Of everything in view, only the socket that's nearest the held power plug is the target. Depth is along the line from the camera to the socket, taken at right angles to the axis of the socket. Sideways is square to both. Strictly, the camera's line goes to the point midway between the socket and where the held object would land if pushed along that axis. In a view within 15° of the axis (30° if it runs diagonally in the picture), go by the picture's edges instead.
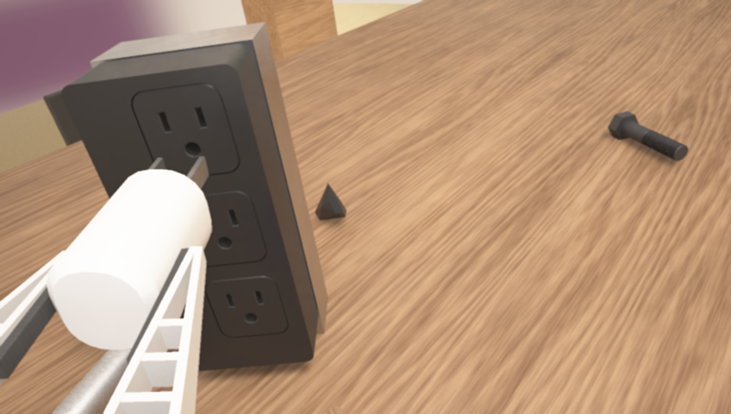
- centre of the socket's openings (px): [187, 134]
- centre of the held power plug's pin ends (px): [187, 181]
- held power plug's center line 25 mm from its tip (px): [159, 225]
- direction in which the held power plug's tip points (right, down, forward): [0.01, -0.53, 0.85]
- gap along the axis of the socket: 24 mm
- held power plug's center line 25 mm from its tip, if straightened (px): [159, 226]
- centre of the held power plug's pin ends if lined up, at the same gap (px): [163, 166]
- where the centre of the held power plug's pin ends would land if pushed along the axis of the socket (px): [208, 147]
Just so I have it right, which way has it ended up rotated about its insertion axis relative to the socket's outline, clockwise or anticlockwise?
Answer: Clockwise
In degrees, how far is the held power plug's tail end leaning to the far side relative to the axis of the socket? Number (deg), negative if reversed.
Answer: -1
